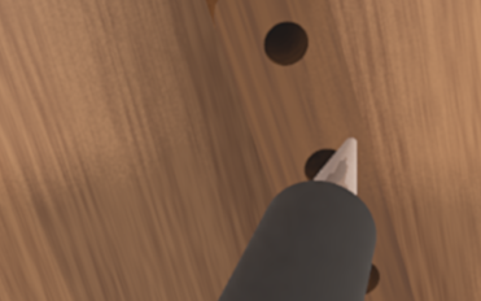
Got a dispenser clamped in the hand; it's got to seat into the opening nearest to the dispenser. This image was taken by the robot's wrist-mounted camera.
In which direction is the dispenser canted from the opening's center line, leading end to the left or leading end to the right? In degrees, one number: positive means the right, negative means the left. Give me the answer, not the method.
19

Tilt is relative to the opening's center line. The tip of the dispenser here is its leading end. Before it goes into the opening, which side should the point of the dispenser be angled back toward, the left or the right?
It should be angled back toward the left.

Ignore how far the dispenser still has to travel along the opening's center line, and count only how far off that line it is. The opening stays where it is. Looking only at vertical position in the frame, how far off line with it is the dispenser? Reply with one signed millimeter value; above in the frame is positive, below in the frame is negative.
-4.8 mm

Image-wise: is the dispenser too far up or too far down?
Too far down

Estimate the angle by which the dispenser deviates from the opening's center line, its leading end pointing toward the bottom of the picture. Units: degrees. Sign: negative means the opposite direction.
0

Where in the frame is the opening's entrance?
(286, 43)

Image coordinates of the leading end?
(351, 143)

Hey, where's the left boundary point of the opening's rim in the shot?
(263, 43)

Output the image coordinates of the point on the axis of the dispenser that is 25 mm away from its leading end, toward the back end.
(330, 199)

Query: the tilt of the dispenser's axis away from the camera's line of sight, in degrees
19

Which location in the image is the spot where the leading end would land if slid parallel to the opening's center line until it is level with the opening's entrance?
(297, 64)

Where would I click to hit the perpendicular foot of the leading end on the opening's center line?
(335, 115)

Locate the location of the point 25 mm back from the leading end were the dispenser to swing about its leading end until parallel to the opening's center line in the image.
(392, 203)
